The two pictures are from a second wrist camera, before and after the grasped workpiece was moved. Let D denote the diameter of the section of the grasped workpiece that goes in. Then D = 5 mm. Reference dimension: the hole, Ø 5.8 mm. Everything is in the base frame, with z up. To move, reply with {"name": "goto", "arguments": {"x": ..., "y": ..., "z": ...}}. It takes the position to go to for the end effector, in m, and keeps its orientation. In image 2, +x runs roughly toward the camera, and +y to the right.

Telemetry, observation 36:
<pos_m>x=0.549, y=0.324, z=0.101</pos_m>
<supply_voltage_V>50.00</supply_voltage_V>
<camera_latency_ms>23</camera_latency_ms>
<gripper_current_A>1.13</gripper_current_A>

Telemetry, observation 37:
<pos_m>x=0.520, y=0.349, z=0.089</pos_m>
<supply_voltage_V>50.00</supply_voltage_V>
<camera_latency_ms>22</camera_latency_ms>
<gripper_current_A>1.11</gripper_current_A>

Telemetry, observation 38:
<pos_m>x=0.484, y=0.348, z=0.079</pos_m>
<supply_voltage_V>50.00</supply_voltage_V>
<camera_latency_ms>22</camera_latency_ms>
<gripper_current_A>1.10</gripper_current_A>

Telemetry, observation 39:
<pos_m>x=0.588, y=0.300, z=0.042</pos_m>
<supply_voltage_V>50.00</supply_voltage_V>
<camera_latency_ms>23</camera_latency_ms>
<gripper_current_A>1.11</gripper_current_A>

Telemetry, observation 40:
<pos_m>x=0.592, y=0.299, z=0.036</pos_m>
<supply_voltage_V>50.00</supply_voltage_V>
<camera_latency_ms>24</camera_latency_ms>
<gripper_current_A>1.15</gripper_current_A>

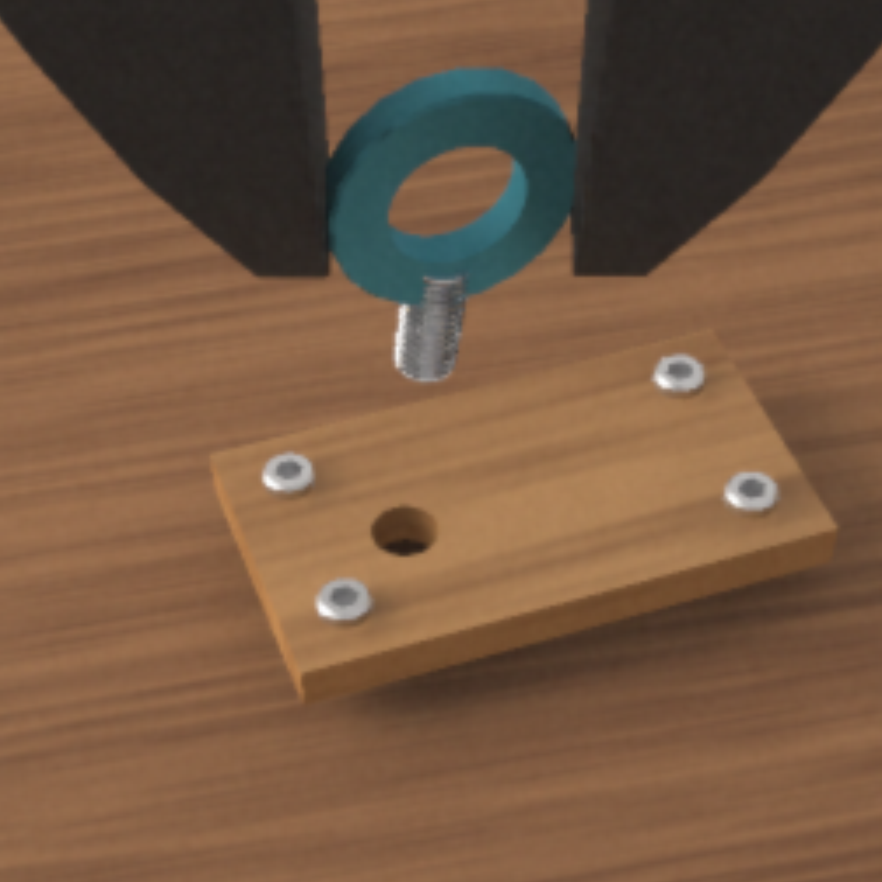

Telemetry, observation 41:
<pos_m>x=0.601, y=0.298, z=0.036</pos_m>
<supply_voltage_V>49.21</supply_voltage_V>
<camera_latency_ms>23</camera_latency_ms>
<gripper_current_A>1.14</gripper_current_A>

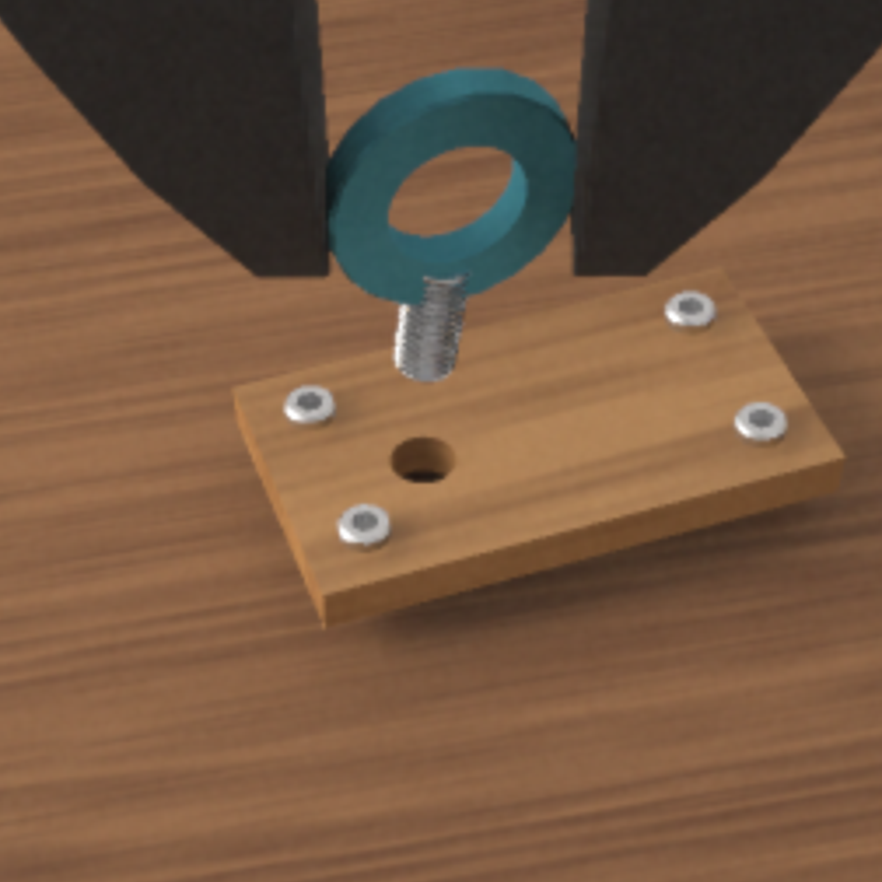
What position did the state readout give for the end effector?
x=0.601, y=0.298, z=0.036
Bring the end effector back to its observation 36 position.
{"name": "goto", "arguments": {"x": 0.549, "y": 0.324, "z": 0.101}}
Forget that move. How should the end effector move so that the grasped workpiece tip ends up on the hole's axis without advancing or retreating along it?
{"name": "goto", "arguments": {"x": 0.595, "y": 0.298, "z": 0.036}}
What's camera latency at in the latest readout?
23 ms
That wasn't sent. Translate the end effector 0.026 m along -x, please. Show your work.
Now at x=0.601, y=0.298, z=0.036
Move by x=-0.026, y=0.000, z=0.000
x: 0.601 - 0.026 = 0.575
y: 0.298 + 0.000 = 0.298
z: 0.036 + 0.000 = 0.036
Answer: {"name": "goto", "arguments": {"x": 0.575, "y": 0.298, "z": 0.036}}
